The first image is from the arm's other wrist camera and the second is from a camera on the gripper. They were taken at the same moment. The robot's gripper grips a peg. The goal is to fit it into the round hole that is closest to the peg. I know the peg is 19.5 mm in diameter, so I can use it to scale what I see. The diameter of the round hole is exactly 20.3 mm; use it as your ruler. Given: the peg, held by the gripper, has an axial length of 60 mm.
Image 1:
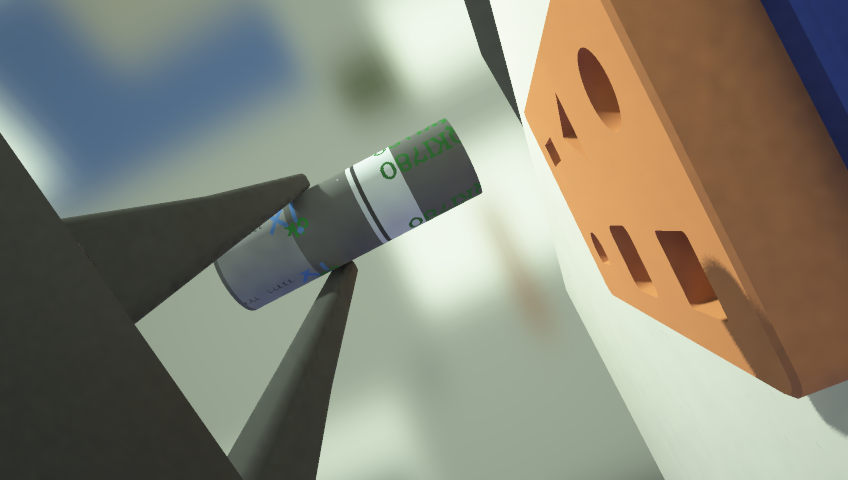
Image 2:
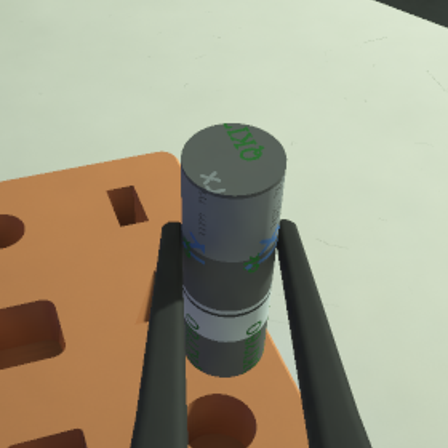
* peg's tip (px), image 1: [462, 156]
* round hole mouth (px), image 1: [598, 90]
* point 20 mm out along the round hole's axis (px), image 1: [516, 131]
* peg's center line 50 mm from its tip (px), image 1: [274, 254]
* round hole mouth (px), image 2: [218, 424]
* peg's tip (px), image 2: [223, 342]
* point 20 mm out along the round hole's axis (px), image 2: [220, 377]
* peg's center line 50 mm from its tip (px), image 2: [231, 195]
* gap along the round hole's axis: 33.4 mm
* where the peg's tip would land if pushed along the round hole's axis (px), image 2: [219, 425]
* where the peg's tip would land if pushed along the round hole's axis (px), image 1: [598, 89]

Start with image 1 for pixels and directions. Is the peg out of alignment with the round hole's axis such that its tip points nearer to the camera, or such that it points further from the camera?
further

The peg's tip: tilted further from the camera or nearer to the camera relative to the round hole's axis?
further

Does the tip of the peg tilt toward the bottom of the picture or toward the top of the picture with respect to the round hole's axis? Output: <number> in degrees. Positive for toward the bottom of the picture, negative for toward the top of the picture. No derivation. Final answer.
-1
